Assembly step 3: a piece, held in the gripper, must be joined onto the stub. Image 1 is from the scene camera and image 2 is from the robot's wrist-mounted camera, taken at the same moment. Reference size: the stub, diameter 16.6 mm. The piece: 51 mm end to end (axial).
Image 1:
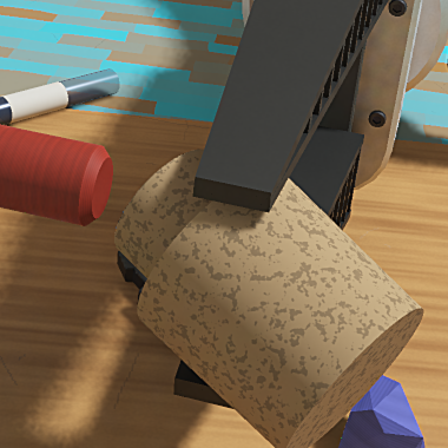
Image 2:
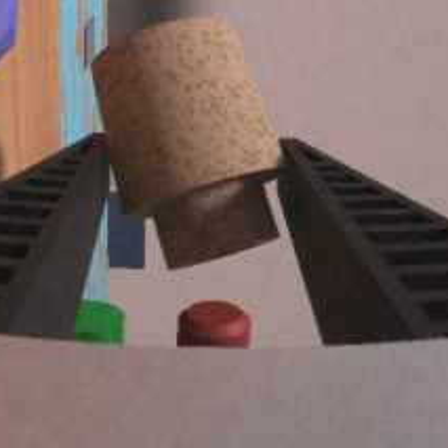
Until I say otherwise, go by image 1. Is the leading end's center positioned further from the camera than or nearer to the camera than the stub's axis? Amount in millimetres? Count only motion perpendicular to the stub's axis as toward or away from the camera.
3.0 mm nearer
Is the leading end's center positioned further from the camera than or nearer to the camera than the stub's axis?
Nearer
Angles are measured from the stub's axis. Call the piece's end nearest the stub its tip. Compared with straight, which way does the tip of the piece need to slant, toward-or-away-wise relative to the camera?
Toward the camera
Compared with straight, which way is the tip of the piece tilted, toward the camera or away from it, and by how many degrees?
Away from the camera, 14°
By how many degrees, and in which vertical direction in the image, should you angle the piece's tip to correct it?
29° down
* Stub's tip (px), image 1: (102, 187)
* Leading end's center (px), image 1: (164, 200)
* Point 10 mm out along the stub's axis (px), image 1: (150, 198)
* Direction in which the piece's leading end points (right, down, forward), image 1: [-0.68, -0.61, 0.39]
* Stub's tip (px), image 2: (214, 312)
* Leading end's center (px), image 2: (224, 254)
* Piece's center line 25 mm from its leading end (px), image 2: (192, 151)
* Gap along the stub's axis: 13.6 mm
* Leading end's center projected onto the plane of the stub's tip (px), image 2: (221, 307)
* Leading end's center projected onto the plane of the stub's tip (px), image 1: (98, 186)
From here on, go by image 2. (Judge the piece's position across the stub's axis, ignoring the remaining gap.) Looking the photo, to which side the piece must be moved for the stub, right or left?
Left
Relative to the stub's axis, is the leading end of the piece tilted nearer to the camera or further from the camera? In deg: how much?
26 degrees nearer
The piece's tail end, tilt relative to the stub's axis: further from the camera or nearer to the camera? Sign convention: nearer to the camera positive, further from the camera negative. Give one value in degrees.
-26
